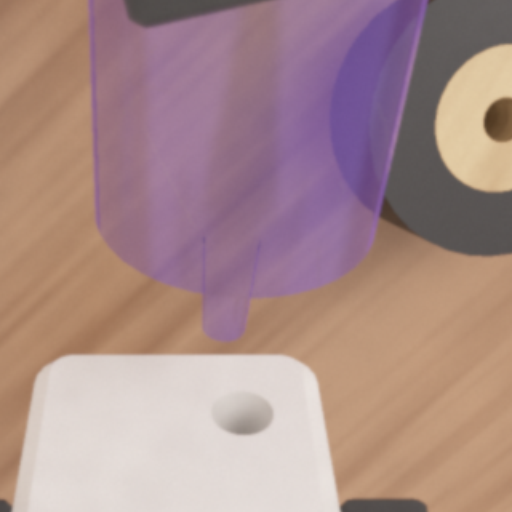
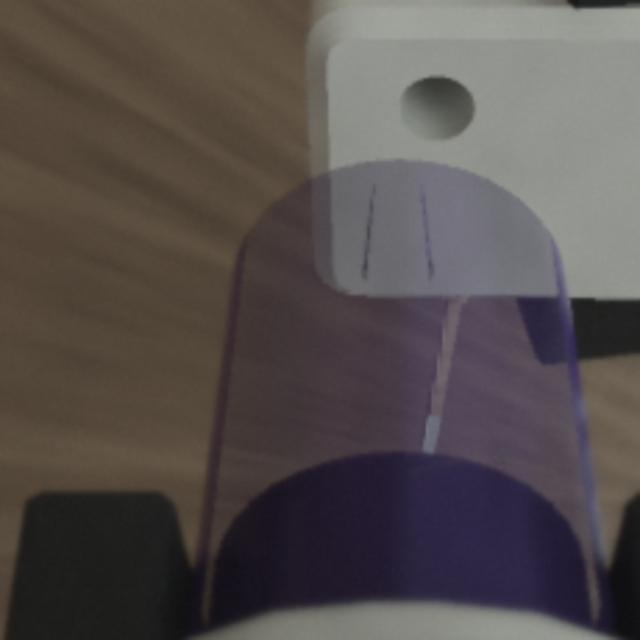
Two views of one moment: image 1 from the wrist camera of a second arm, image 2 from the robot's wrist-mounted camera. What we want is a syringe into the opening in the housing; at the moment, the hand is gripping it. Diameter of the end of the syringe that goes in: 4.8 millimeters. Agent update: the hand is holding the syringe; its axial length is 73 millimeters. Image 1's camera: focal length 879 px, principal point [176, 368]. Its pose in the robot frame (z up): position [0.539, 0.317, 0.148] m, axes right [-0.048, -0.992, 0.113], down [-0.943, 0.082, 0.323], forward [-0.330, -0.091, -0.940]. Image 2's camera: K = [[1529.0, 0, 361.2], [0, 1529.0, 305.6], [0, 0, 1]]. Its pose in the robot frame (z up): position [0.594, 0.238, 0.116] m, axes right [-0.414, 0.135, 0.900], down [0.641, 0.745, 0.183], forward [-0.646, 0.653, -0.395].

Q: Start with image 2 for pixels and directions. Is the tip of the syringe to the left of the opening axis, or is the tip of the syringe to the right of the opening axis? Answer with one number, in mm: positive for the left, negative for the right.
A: 2.8

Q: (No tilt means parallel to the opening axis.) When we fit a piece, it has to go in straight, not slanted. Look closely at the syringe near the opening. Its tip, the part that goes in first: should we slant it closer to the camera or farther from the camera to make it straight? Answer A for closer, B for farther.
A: A

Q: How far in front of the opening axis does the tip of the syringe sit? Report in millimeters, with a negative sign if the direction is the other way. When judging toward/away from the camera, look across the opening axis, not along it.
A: -1.9
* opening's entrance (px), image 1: [242, 412]
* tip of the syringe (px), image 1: [223, 327]
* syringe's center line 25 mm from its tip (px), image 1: [249, 58]
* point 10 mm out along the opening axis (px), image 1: [248, 330]
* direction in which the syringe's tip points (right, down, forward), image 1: [-0.03, 0.73, 0.68]
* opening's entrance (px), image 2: [436, 109]
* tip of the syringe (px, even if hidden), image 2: [397, 193]
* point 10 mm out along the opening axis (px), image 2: [437, 188]
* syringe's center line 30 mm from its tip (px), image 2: [399, 492]
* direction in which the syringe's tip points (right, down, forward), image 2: [0.02, -0.64, 0.77]
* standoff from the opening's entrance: 8.0 mm
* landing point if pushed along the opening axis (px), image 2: [399, 130]
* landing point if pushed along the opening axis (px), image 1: [220, 392]
